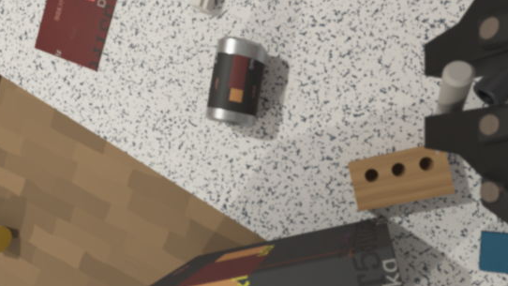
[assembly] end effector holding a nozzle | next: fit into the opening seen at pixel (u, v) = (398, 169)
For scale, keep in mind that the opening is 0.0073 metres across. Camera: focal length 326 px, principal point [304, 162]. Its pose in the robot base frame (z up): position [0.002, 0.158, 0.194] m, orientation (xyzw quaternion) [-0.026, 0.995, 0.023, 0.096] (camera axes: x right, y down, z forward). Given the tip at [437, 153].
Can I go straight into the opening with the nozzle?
No. Swing the nozzle's rear end 6° right and 21° toward the bottom of the picture, pivoting on its tip. Move the nozzle 12.9 mm left and 9.2 mm toward the bottom of the picture. Then push it straight in.

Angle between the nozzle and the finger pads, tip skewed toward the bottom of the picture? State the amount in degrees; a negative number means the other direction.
+18

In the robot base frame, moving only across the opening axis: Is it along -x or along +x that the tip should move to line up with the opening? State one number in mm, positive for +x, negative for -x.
+12.5

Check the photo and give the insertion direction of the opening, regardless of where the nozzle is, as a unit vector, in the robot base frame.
[0.00, 0.00, -1.00]

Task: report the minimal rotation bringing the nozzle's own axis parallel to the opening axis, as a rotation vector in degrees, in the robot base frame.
[-20, -7, 0]

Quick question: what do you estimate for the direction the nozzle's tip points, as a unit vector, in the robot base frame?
[-0.12, 0.35, -0.93]

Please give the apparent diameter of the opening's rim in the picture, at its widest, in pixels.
15 px

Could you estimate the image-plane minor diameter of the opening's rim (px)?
14 px

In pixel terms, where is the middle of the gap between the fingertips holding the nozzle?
[444, 98]

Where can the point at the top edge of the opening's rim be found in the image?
[398, 162]

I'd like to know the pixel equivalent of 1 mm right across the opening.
2.0

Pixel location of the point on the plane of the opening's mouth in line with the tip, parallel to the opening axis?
[425, 152]

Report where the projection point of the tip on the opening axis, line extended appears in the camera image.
[405, 174]

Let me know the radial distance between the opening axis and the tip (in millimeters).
15.8 mm
